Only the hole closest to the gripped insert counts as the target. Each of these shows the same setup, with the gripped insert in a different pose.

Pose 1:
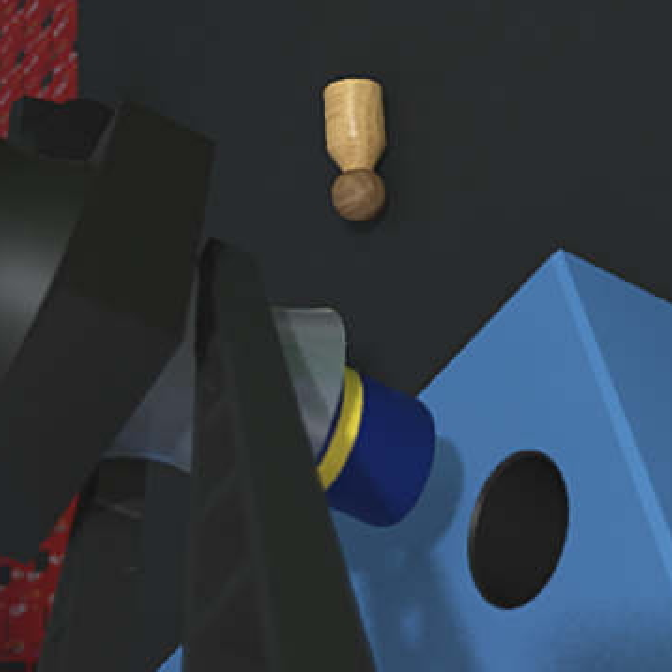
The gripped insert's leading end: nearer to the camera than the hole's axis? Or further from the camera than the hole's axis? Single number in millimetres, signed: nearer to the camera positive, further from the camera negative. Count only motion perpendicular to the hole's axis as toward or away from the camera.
-2
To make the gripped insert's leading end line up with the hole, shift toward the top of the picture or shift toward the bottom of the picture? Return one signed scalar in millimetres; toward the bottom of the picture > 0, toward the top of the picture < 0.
2
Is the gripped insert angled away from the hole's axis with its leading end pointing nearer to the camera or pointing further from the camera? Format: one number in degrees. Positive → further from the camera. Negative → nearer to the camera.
-2
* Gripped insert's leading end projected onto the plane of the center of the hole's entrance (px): (510, 509)

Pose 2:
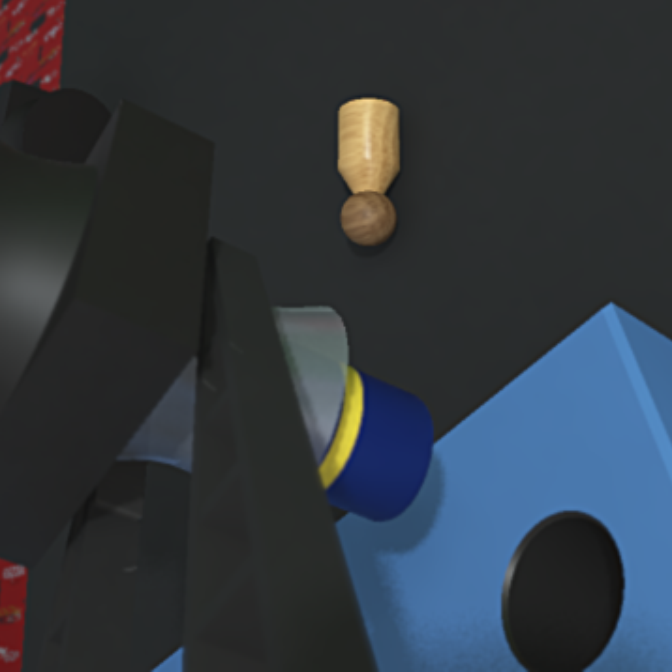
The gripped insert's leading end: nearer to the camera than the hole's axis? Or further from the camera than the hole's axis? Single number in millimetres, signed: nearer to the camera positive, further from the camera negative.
-12
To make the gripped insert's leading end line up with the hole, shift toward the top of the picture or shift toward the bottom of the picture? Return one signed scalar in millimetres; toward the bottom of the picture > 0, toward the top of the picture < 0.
6
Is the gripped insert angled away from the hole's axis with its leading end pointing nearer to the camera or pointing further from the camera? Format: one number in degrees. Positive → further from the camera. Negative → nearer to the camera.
-3
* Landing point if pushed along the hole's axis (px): (521, 525)

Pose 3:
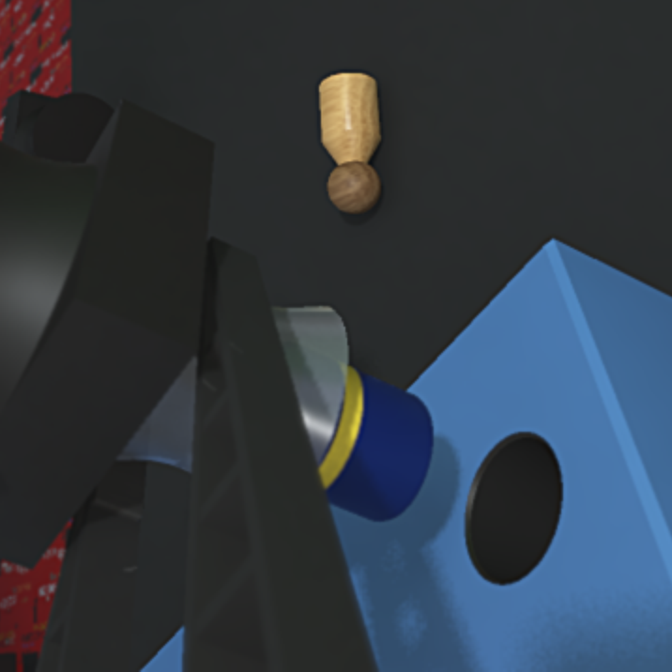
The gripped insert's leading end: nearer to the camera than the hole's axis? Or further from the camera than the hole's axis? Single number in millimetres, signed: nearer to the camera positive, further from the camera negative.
0
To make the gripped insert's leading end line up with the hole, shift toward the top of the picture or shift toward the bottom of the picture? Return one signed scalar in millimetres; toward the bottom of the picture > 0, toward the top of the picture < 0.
0
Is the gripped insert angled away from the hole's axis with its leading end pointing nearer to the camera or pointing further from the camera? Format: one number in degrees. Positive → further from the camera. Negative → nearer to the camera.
0
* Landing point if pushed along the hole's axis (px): (510, 505)

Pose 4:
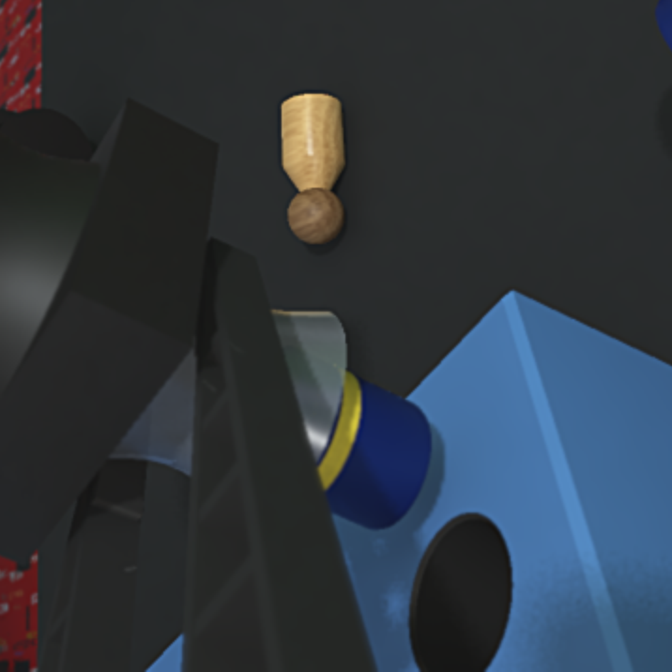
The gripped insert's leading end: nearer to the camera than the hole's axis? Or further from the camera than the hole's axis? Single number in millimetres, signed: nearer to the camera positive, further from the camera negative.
-9
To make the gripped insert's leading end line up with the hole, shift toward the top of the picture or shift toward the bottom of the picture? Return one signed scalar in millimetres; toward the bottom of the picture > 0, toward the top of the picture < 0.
13
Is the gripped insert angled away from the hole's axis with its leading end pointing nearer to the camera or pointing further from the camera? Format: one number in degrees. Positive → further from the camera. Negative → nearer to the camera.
-1
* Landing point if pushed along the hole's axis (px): (447, 488)
